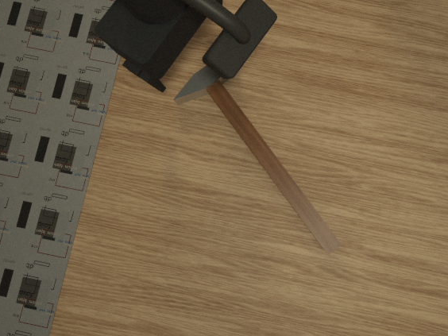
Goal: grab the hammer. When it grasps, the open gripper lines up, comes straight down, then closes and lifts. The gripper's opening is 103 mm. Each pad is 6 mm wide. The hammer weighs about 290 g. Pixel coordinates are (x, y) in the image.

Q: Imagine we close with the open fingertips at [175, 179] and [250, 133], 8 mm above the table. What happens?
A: A finger hits the hammer on the way in.
